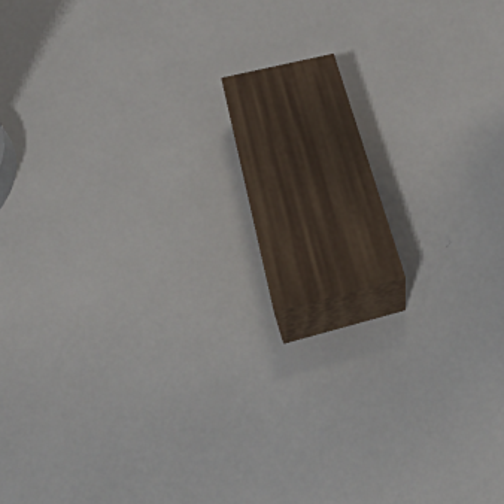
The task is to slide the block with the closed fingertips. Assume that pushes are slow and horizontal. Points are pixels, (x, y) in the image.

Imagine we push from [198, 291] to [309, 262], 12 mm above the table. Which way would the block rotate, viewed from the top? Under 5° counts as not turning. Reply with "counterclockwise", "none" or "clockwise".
counterclockwise

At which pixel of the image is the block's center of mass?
[310, 189]
